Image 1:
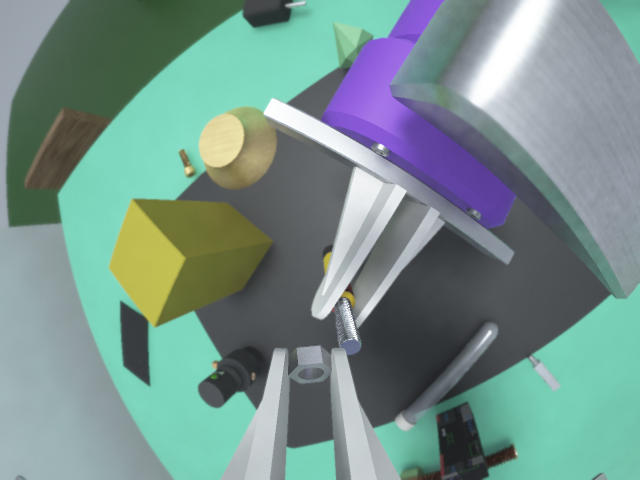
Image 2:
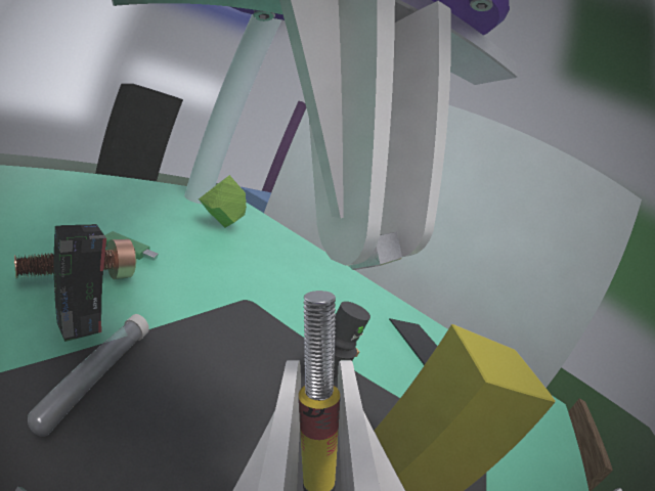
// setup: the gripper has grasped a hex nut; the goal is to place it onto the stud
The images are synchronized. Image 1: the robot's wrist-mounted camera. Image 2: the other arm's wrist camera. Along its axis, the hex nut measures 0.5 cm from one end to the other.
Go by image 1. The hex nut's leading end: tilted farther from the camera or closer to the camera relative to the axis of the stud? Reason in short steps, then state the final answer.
If it were straight, the hex nut would be seen about 42° from end-on
It's seen about 58° from end-on
Its back end leans 58 - 42 = 16° farther from the camera, so its leading end points closer to the camera
So: Closer

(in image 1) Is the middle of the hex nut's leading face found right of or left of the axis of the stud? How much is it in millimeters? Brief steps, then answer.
Leading end at (308, 356), stud at (350, 347)
Gap along the axis ≈ 5.0 mm
Pushed straight on, it lands at (308, 343)
Its miss has a component of 41.4 px left
Scale that way ≈ 3.79 px/mm
Offset = 41.4 / 3.79 = 10.9 mm
So: 10.9 mm left

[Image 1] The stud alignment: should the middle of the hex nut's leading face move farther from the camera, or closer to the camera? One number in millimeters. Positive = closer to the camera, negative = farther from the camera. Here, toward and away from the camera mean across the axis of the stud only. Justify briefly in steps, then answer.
Image 1: leading end at (308, 356), stud at (350, 347)
Image 2: leading end at (375, 263), stud at (319, 295)
Let g be the gap along the axis, d the offset away from image 1's camera, and s the offset to the right in image 1
s ≈ -10.9 mm
In image 1 it looks 0.4 mm out along the axis: 0.66 g + 0.75 d + 0.08 s = 0.4
In image 2 it looks 6.0 mm out along the axis: 0.93 g + 0.31 d - 0.21 s = 6.0
Solving: g = 4.8 mm, d = -2.6 mm
So: -2.6

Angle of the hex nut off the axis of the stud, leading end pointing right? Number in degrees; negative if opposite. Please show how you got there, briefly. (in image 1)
Leading end at (308, 356)
10 mm back along its center line: (313, 392)
If it were straight, that would be at (308, 385)
The difference has a component of 3.3 px right
At about 4.46 px/mm, that's 3.3 / 4.46 = 0.7 mm
Its back end leans asin(0.7 / 10) = 4° that way, so its leading end points left
So: -4
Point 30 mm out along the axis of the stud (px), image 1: (368, 443)
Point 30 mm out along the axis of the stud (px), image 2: (320, 123)
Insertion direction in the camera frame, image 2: [0.00, 0.97, 0.23]
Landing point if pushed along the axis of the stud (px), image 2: (373, 288)
